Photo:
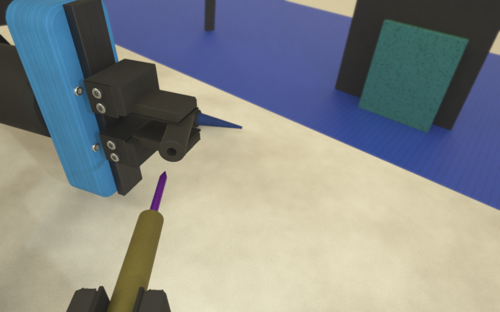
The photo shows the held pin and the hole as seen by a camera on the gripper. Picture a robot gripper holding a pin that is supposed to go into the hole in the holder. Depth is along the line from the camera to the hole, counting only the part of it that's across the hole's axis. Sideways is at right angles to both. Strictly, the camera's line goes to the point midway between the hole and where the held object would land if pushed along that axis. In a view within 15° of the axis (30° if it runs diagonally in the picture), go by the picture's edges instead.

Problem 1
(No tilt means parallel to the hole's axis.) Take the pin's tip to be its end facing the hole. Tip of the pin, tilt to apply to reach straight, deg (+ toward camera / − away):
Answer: 7°
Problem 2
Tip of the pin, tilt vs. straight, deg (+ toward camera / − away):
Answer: -7°
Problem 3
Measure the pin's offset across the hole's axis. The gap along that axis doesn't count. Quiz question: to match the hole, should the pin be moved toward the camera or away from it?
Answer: Toward it
